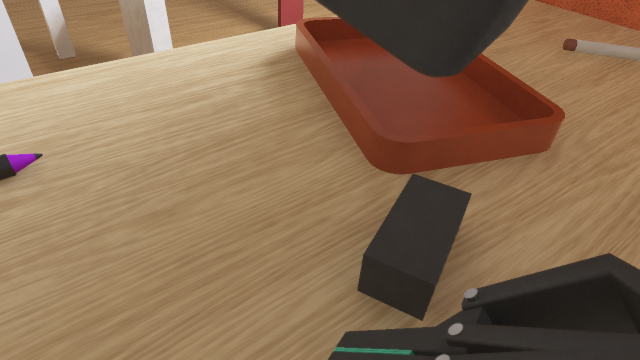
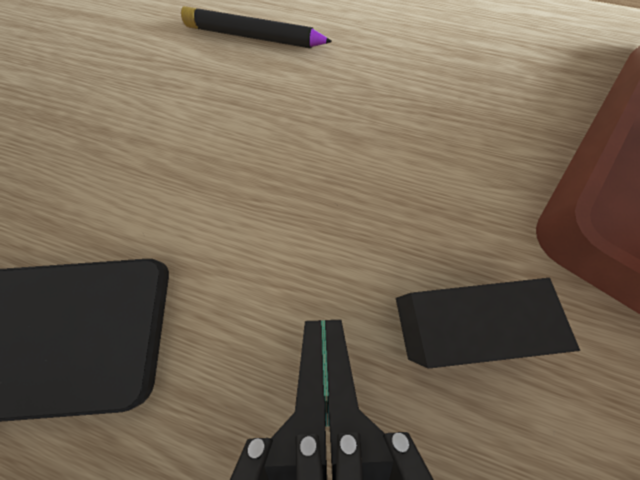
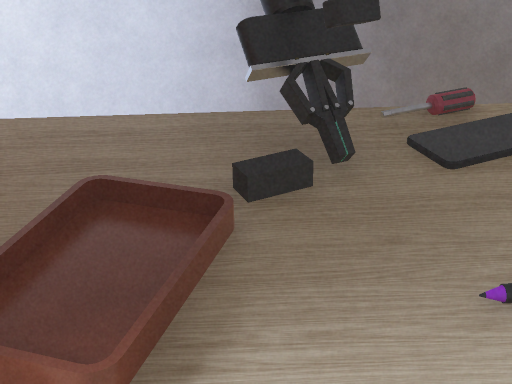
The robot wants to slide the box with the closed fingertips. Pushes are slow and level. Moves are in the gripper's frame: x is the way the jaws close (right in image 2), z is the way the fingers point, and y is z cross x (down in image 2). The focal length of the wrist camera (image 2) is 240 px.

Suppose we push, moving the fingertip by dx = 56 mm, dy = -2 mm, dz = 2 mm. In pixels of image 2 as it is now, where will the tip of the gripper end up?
(435, 323)

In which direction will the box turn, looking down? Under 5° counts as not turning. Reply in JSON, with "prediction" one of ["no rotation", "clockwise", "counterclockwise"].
{"prediction": "no rotation"}

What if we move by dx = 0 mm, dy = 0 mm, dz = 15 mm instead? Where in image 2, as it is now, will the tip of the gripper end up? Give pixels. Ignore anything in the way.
(322, 313)
